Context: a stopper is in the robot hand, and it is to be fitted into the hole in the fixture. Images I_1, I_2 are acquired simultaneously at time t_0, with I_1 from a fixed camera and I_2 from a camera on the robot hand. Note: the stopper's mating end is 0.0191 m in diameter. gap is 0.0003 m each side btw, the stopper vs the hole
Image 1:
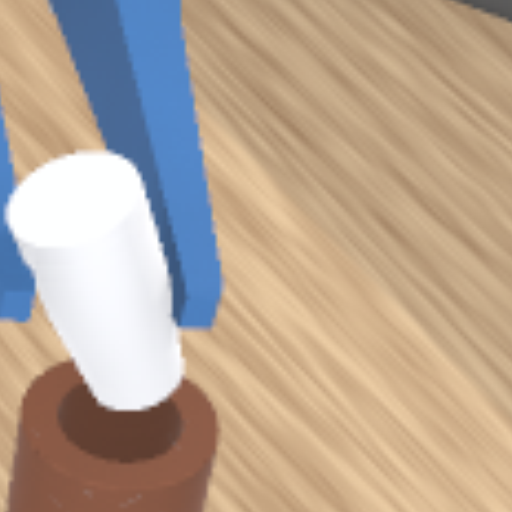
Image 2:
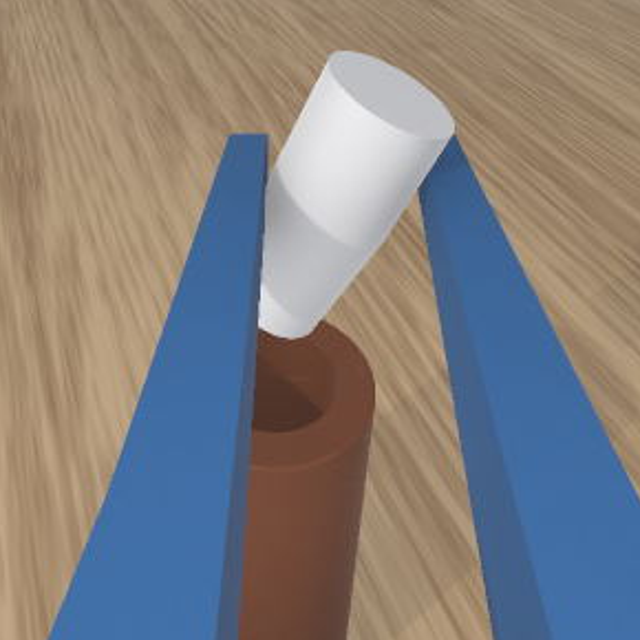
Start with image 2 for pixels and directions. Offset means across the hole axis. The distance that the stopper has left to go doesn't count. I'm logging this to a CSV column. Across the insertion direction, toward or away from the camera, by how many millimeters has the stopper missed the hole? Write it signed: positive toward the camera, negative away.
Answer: -2.6
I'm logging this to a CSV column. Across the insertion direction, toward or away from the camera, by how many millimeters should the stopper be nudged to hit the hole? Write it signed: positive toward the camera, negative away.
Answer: 2.6
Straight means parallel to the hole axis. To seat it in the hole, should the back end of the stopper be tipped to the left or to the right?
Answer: left
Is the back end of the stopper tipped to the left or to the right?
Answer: right
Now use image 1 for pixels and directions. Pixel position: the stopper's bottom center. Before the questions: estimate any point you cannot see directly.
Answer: (137, 376)
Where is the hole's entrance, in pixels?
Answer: (119, 418)
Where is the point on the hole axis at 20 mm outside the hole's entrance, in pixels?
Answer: (136, 324)
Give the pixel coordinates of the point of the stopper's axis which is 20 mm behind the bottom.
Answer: (104, 285)
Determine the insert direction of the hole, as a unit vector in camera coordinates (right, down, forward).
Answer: [-0.02, 0.69, 0.72]
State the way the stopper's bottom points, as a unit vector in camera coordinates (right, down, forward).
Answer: [0.36, 0.64, 0.68]
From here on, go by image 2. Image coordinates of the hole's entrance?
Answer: (272, 377)
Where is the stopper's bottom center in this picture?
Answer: (273, 298)
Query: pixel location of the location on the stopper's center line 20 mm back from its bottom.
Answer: (334, 193)
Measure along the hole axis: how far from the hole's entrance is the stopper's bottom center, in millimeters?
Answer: 11.6 mm
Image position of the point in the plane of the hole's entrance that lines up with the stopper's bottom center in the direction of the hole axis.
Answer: (267, 363)
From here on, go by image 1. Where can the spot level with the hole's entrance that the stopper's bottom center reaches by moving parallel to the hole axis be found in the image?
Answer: (127, 430)
